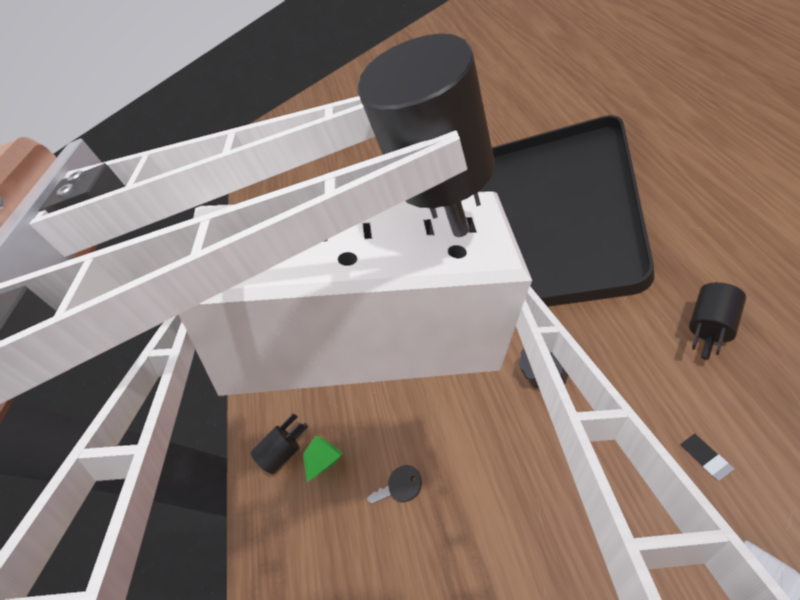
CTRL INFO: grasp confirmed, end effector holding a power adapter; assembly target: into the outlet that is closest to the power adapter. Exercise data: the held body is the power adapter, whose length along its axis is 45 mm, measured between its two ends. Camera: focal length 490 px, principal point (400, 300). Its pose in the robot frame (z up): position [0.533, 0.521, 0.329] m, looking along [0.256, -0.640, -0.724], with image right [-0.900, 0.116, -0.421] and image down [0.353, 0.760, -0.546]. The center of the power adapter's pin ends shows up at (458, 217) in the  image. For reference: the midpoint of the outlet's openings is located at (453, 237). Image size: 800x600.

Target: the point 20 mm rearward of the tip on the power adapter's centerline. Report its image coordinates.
(441, 161)

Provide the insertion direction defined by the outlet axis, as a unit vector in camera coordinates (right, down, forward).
[-0.03, 0.65, 0.76]

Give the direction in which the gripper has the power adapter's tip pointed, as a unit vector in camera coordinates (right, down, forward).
[0.30, 0.58, 0.76]

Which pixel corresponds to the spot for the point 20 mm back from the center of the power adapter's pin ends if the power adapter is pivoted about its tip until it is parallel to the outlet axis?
(468, 156)

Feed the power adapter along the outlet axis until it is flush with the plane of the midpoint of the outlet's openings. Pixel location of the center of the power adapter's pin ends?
(455, 233)

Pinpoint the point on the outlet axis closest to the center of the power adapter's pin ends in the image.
(455, 221)

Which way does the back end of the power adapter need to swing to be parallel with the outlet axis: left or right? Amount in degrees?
18.8° right

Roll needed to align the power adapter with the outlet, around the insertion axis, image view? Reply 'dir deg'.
ccw 3.7

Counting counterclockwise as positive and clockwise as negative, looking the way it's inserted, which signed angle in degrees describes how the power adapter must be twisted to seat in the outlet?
3.7°

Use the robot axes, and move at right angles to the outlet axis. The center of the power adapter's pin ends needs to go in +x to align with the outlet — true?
Yes

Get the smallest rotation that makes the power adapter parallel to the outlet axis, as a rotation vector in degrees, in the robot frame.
[0, -20, 0]

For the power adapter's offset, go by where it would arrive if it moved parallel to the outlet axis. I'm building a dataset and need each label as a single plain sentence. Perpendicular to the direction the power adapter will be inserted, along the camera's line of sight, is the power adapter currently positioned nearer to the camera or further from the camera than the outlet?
It is positioned further from the camera.

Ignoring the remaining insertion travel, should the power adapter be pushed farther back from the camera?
No.

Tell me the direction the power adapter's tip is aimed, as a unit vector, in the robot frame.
[0.13, -0.01, -0.99]

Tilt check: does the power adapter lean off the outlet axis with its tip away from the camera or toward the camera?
Away

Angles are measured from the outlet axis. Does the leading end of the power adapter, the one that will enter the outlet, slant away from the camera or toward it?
away

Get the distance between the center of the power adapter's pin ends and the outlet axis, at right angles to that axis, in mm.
1.9
